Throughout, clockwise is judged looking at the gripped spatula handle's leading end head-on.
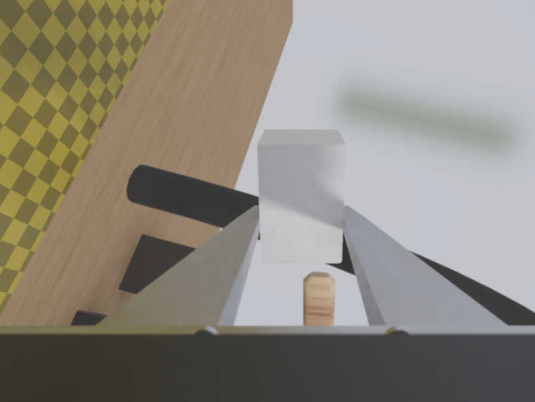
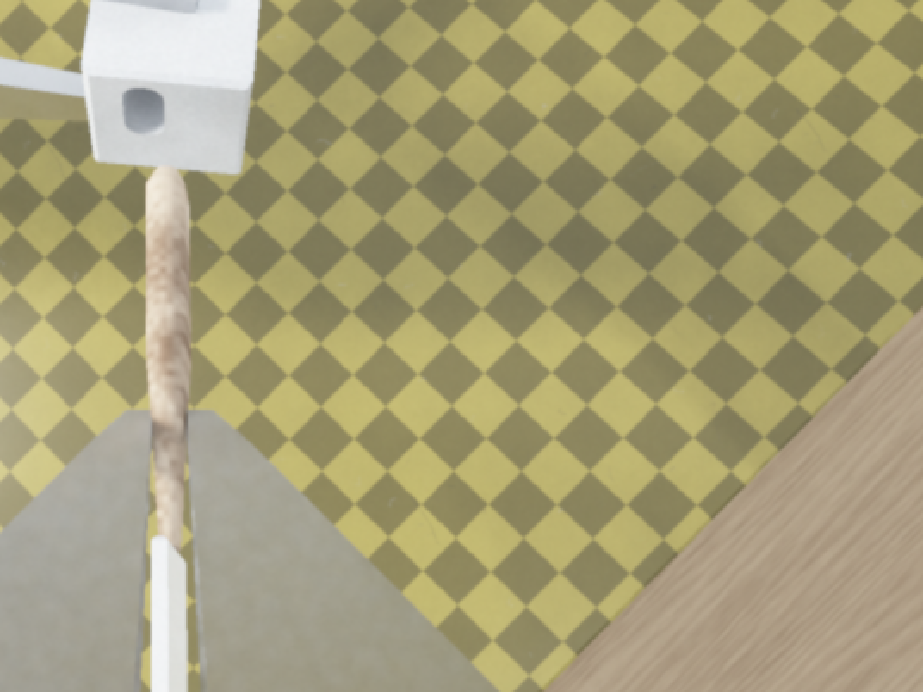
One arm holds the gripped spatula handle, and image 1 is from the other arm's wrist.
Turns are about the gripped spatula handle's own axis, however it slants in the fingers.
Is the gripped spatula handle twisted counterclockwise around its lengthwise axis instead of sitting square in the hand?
No
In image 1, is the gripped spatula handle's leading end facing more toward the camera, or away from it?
Toward
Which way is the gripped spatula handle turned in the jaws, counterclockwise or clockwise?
Clockwise
